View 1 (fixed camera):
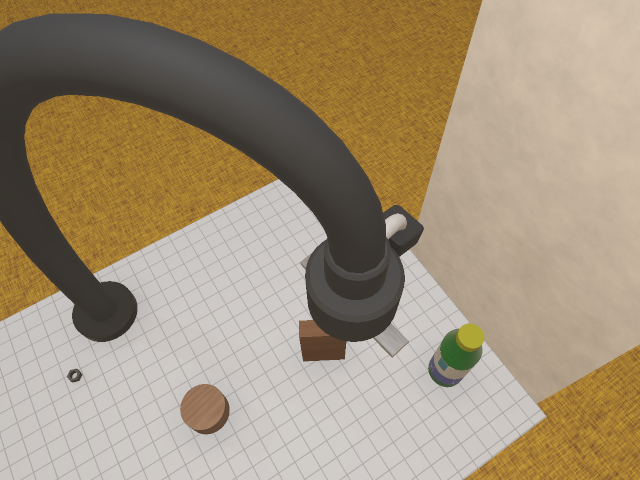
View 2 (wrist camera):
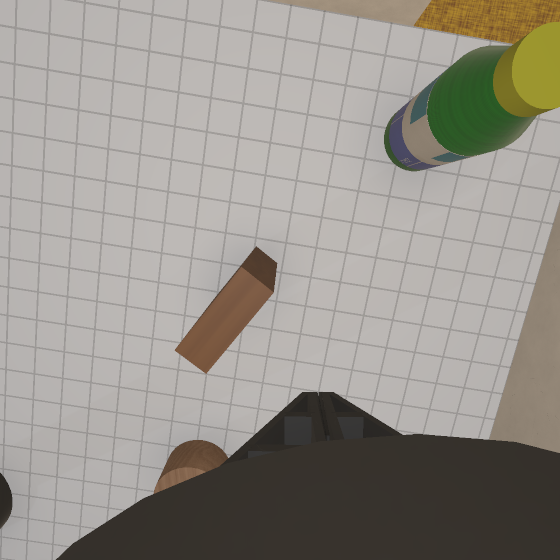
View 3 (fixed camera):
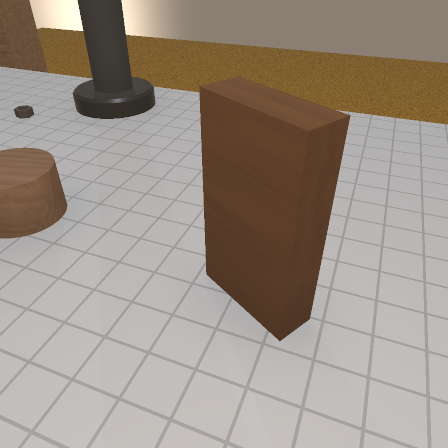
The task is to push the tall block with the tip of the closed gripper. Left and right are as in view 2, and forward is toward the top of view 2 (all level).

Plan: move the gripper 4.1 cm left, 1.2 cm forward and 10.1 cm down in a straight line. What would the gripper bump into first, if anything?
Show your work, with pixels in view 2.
Path of the gripper's tip: [317, 407] to [229, 292]
Height above the table: 19.9 cm to 9.8 cm
After 9.9 cm, a finger hits the tall block at [235, 290].
Answer: The tall block
